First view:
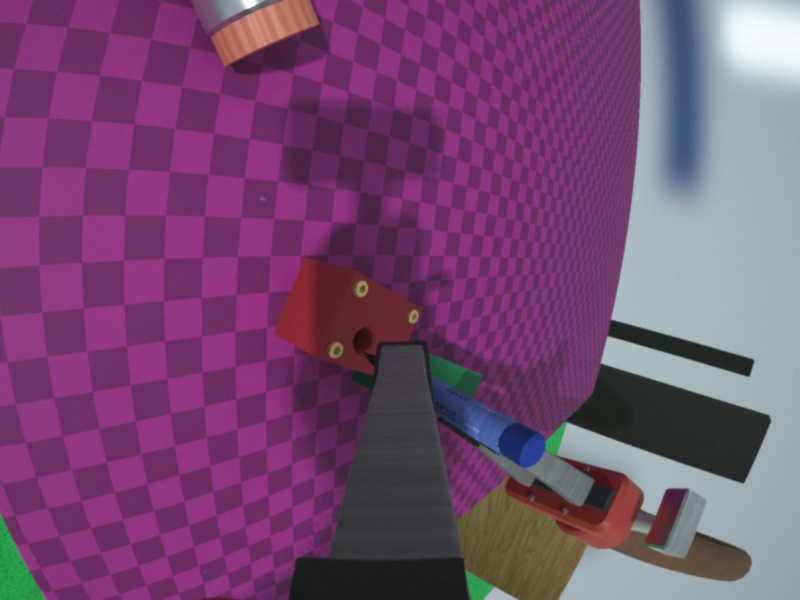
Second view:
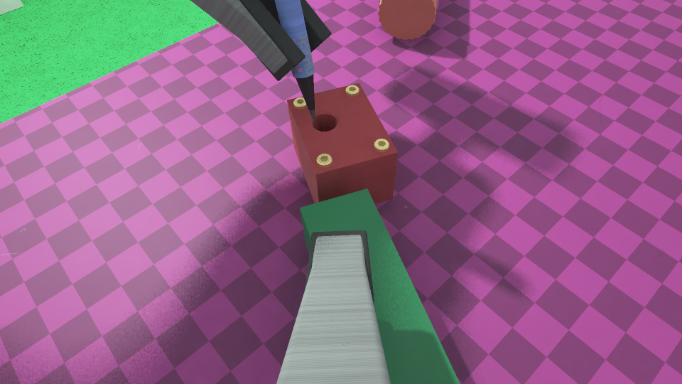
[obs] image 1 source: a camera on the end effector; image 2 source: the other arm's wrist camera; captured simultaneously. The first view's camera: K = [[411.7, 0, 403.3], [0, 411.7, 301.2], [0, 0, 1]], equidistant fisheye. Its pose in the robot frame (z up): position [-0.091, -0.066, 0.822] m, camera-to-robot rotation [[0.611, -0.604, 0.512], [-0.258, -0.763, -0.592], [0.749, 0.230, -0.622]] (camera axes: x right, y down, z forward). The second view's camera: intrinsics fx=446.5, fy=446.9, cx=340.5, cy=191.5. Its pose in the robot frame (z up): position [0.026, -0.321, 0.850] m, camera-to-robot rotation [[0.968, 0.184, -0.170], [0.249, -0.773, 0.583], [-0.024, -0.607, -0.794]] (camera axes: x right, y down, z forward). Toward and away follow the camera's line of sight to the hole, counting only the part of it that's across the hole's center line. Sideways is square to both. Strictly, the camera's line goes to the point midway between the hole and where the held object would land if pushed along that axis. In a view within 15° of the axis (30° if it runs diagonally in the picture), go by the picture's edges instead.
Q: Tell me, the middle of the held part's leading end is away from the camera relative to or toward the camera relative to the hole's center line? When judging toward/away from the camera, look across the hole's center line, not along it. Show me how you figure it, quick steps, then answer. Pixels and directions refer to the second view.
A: The second view: leading end at x=314, y=119, hole at x=324, y=121
The first view: leading end at x=363, y=353, hole at x=364, y=341
Let g be the gap along the axis, d the offset away from the second view's camera, and s the offset to the right in the second view
s ≈ -4.7 mm
In the second view it looks 0.8 mm out along the axis: 0.73 g + 0.69 d + 0.01 s = 0.8
In the first view it looks 2.0 mm out along the axis: 0.75 g - 0.65 d + 0.14 s = 2.0
Solving: g = 2.4 mm, d = -1.3 mm
=> Toward

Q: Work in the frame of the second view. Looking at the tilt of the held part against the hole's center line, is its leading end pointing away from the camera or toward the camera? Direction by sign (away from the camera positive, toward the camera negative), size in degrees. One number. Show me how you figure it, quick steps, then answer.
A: If it were straight, the held part would be seen about 47° from end-on
It's seen about 63° from end-on
Its back end leans 63 - 47 = 16° away from the camera, so its leading end points toward the camera
=> -16

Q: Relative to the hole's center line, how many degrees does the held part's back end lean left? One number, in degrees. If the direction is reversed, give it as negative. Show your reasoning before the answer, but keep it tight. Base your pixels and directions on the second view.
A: Leading end at x=314, y=119
50 mm back along its center line: x=289, y=6
If it were straight, that would be at x=304, y=20
The difference has a component of 15.2 px left
At about 2.63 px/mm, that's 15.2 / 2.63 = 5.8 mm
Its back end leans asin(5.8 / 50) = 7° that way, so its leading end points right
=> +7
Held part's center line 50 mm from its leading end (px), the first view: x=434, y=395
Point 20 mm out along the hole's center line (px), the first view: x=399, y=355
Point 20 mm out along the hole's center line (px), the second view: x=322, y=86
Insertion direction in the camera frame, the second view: [0.02, 0.61, 0.79]
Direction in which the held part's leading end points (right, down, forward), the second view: [0.16, 0.79, 0.59]
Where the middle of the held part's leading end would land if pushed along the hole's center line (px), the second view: x=314, y=123
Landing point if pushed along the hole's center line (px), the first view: x=360, y=351

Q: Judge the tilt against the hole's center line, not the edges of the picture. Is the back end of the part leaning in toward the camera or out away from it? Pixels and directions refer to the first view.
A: toward

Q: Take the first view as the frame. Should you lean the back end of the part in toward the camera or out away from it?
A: away

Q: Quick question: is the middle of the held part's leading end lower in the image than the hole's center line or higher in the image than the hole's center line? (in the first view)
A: Lower

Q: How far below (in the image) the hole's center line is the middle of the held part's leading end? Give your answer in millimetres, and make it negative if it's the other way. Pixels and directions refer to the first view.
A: +4.8
